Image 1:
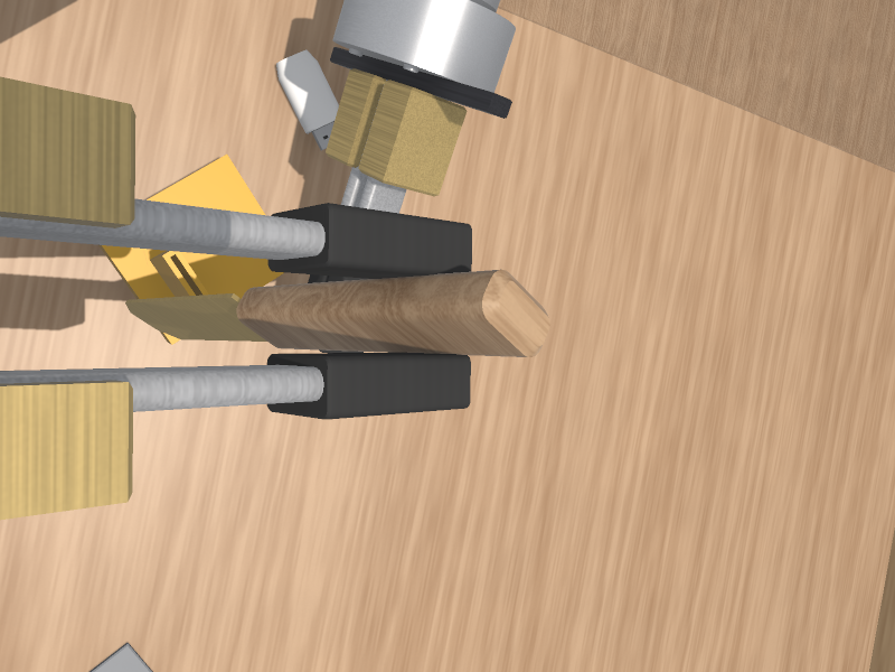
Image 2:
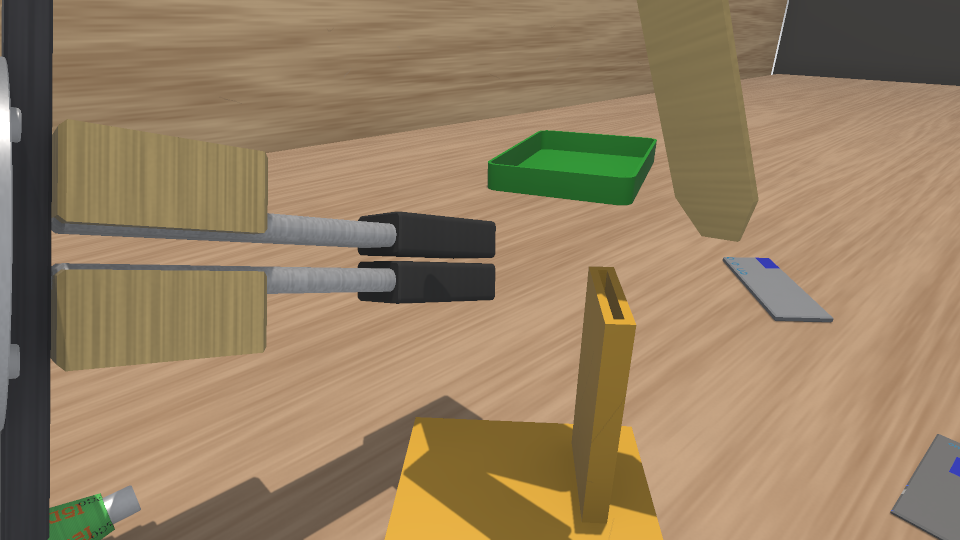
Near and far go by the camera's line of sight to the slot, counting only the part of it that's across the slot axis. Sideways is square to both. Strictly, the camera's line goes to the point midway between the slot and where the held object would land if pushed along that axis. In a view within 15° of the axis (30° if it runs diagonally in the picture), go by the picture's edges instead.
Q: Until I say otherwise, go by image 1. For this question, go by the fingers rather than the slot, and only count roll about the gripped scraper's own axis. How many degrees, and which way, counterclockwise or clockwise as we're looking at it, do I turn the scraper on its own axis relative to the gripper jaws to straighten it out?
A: 32 degrees counterclockwise

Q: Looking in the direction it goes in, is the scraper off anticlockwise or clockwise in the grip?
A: clockwise

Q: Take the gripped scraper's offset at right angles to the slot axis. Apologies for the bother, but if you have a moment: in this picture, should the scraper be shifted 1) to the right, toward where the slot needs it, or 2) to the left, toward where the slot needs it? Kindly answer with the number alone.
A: 1

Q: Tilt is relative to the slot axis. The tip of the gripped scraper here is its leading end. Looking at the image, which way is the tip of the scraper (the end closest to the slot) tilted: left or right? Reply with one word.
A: left

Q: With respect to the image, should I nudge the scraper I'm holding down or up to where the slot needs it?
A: up

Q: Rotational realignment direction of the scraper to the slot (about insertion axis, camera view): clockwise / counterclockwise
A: clockwise

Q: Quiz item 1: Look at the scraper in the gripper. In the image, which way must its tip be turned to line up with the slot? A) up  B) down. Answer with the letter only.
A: A
